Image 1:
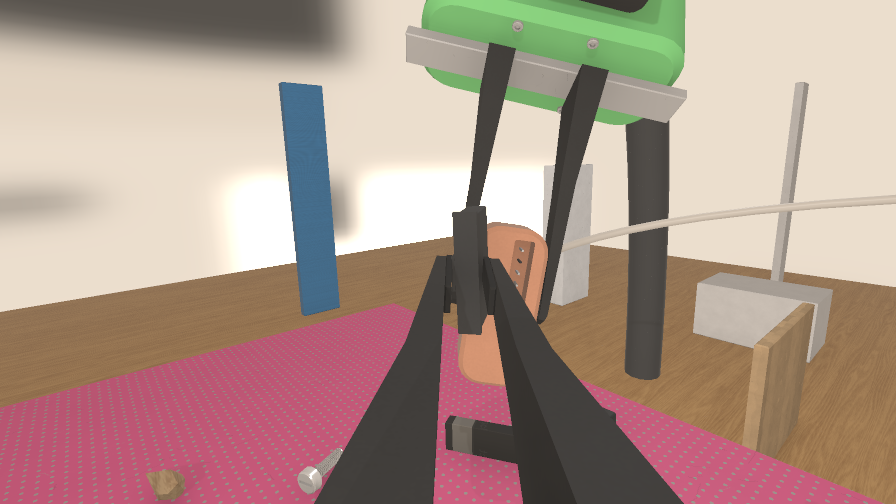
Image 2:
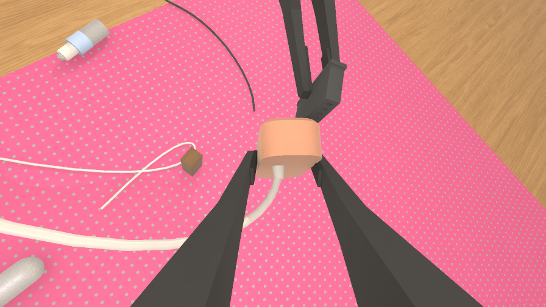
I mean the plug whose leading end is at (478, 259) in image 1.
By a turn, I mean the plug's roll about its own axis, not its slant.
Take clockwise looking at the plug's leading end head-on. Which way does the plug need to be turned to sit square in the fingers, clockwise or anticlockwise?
Anticlockwise
